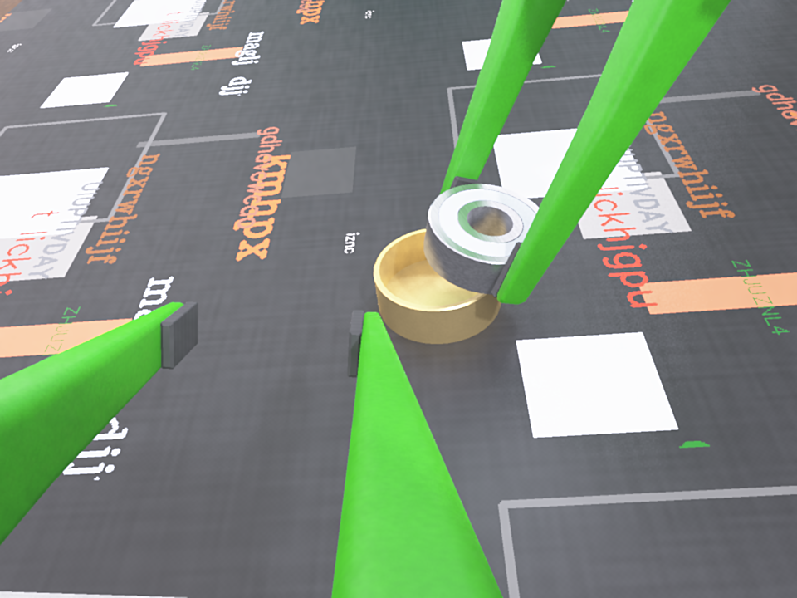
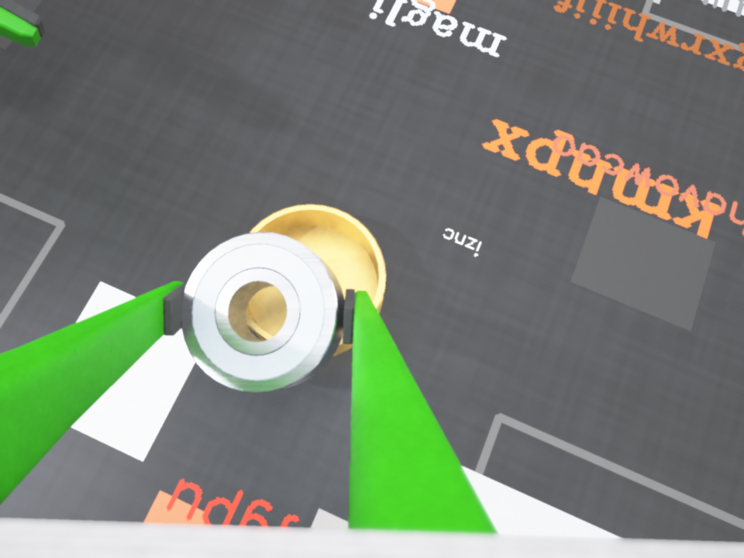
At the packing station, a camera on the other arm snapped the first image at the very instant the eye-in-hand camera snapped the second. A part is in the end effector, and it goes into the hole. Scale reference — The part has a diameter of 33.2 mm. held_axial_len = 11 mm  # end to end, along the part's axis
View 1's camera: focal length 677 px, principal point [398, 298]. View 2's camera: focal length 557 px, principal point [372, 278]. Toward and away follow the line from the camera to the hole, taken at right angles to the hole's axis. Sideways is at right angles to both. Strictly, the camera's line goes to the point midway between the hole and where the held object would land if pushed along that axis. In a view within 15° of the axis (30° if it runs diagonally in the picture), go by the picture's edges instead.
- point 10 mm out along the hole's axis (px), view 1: [435, 238]
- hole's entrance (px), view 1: [437, 265]
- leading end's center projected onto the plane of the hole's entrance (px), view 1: [482, 267]

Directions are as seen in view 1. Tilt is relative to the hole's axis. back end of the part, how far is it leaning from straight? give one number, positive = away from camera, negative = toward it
-3°

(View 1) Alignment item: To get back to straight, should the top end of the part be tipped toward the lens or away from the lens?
The top end should be tipped 3° away from the lens.
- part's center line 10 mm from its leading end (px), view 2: [259, 311]
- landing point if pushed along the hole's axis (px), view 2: [276, 319]
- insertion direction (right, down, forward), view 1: [0.09, 0.73, 0.68]
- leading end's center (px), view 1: [482, 251]
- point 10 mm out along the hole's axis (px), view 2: [304, 262]
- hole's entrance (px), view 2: [308, 274]
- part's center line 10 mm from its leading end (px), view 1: [489, 224]
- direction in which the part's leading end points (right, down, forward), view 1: [-0.10, 0.69, 0.72]
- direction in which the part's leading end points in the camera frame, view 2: [0.11, 0.12, 0.99]

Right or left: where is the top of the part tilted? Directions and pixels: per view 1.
right
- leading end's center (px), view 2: [273, 314]

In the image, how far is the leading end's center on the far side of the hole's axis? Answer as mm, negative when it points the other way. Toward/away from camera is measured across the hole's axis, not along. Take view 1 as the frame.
-1.6

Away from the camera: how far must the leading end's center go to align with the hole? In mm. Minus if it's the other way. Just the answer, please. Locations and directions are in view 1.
1.6

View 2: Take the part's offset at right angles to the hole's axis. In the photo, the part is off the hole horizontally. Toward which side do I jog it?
The right side
